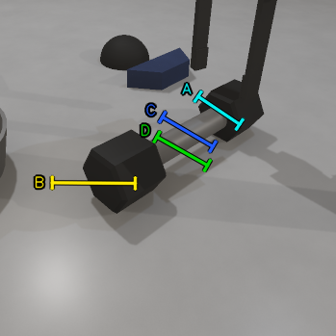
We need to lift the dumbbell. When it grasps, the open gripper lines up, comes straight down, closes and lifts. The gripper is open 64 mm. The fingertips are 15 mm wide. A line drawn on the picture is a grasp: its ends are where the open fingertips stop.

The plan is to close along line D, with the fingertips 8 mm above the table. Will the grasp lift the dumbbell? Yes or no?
Yes
